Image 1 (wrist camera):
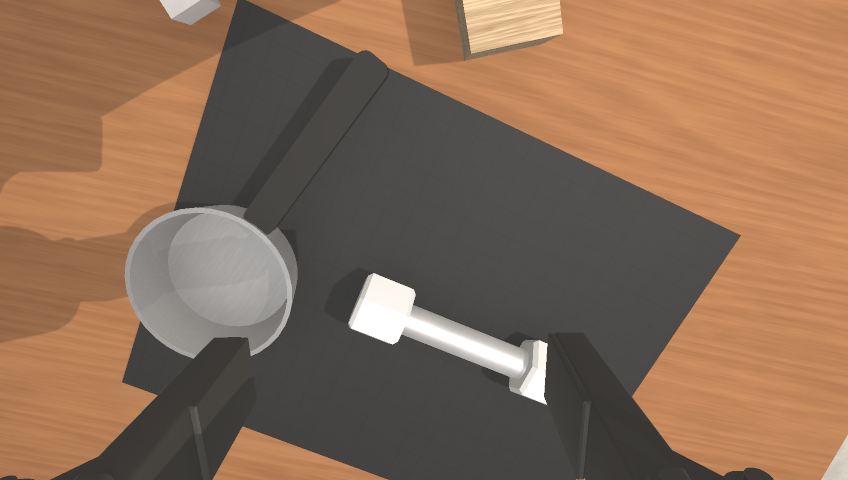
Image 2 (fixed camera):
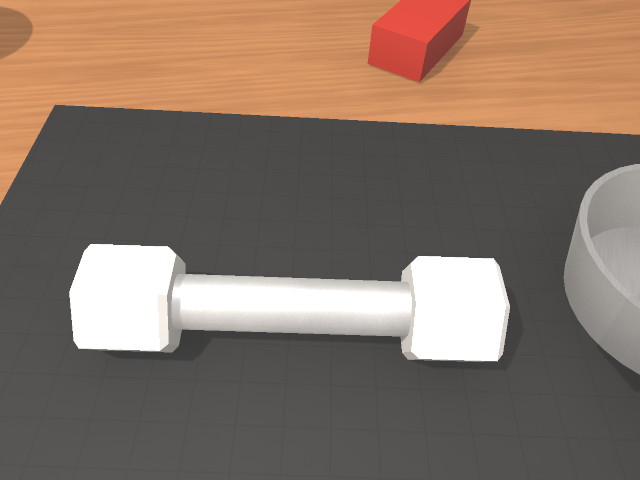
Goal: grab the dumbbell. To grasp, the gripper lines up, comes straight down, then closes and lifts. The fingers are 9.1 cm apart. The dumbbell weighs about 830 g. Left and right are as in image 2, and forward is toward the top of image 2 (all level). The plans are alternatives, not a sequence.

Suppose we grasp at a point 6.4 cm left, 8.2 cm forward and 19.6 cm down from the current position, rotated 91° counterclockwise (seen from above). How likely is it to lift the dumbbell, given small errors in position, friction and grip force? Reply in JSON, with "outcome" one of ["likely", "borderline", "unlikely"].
{"outcome": "borderline"}

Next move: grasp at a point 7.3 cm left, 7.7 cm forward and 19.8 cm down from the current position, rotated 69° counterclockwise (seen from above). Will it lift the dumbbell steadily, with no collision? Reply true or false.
true

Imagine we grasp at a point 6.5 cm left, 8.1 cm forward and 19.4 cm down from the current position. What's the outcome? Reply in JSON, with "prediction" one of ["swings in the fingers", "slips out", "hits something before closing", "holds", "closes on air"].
{"prediction": "hits something before closing"}

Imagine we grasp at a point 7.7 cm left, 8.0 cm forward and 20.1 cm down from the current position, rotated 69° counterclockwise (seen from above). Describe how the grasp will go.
It's held firmly, and lifts cleanly.
